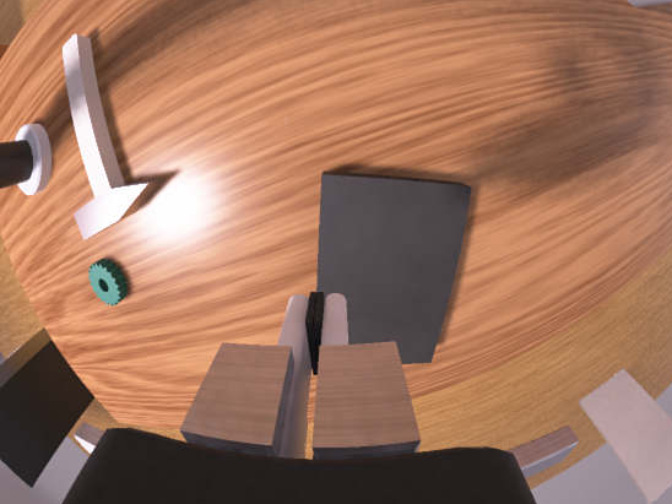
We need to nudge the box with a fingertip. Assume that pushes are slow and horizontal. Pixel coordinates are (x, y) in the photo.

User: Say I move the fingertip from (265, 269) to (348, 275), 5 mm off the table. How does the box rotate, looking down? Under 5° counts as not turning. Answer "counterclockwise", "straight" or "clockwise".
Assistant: straight
